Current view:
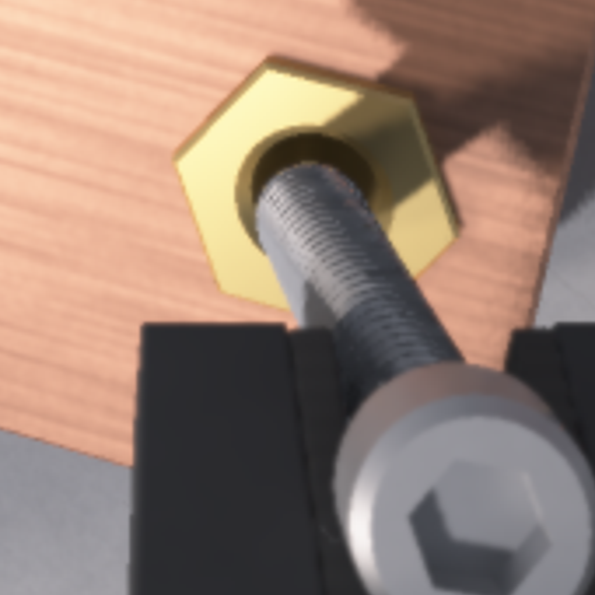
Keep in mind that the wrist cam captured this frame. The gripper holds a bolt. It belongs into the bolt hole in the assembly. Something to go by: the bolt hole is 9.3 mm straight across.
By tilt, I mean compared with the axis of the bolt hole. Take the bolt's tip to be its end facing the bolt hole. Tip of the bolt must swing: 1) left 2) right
2

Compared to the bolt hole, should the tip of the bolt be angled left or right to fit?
Right.

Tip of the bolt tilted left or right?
Left

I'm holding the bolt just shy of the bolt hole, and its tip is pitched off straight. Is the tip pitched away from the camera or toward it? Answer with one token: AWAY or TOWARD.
AWAY

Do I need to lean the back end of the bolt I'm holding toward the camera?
No.
